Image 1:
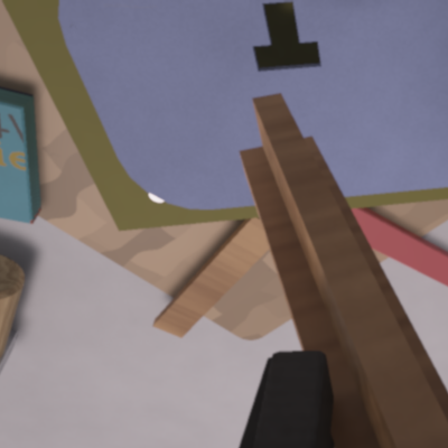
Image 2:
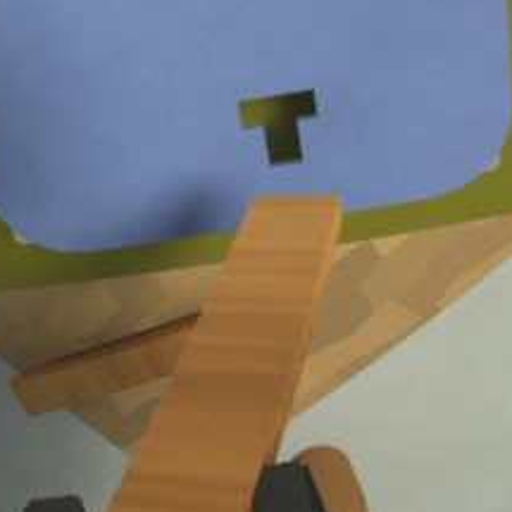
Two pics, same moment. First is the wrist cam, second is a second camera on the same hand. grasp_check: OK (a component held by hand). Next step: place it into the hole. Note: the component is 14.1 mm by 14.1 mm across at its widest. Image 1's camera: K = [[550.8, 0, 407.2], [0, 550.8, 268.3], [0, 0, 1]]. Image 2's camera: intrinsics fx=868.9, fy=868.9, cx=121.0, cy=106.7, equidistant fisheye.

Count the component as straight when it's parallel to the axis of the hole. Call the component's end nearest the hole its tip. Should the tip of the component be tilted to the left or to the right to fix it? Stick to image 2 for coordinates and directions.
The tip should be tilted to the left.
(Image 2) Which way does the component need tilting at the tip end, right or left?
Left
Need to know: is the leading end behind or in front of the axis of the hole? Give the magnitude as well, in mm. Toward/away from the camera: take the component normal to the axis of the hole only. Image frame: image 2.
In front, 0.8 mm
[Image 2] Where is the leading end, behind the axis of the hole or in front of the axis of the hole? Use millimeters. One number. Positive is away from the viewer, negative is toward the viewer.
-0.8
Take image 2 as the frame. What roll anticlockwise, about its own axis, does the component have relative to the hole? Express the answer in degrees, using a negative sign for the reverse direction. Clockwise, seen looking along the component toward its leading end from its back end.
-1
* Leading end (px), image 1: (273, 130)
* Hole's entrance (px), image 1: (283, 37)
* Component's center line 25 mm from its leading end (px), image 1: (305, 204)
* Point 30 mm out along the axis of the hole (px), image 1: (277, 91)
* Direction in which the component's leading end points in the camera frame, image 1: [-0.37, -0.63, 0.68]
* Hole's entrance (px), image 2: (281, 130)
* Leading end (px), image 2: (300, 233)
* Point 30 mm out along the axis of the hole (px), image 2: (293, 196)
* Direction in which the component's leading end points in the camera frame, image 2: [0.34, -0.39, 0.85]
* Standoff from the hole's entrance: 44.7 mm
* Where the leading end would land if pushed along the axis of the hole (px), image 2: (281, 127)
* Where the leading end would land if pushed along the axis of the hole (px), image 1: (284, 40)
